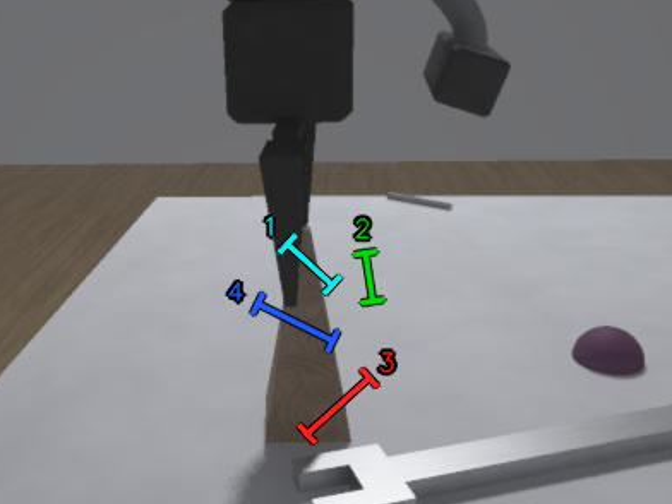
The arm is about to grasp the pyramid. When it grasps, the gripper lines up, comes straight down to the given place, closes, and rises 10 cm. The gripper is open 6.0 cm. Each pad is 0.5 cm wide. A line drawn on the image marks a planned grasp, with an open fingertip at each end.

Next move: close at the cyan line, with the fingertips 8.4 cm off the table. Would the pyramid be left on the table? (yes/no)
no
